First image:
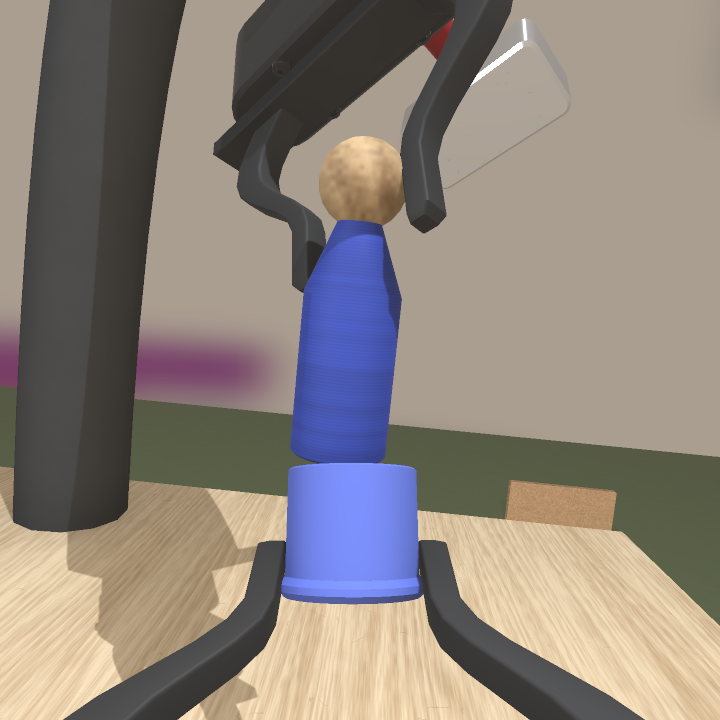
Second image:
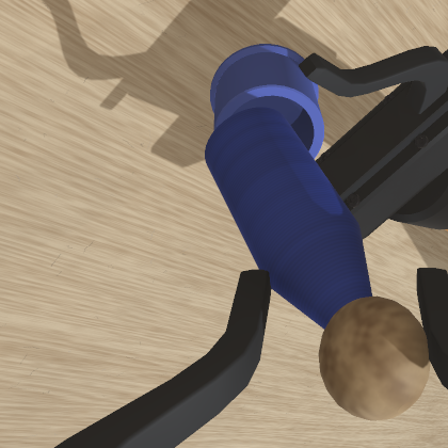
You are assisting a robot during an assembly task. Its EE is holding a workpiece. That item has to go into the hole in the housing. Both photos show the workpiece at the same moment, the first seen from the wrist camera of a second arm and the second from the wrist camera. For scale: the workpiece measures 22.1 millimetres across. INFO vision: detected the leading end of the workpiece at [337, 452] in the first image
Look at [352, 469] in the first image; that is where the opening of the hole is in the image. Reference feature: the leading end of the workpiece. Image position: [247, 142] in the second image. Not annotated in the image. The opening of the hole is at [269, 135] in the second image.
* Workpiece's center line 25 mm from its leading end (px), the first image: [347, 345]
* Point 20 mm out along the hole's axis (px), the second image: [275, 179]
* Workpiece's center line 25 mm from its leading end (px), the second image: [289, 213]
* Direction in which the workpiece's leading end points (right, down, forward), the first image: [-0.10, 0.99, 0.11]
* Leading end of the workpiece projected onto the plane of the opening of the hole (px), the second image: [247, 133]

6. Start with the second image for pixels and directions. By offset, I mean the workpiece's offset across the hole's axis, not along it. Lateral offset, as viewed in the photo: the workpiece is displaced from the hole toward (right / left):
Left
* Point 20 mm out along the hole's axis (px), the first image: [352, 382]

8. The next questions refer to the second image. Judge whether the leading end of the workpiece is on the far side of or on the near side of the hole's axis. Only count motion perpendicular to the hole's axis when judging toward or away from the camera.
Near side

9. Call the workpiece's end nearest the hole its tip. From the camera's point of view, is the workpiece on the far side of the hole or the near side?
The near side
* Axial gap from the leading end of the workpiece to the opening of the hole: 4.3 mm
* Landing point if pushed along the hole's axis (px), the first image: [337, 471]

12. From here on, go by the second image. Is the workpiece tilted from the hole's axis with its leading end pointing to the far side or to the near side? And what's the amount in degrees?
Near side, 14 deg

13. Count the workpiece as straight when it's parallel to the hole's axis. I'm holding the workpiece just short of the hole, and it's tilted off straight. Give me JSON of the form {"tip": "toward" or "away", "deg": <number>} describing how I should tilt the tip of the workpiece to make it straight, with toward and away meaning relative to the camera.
{"tip": "away", "deg": 14}
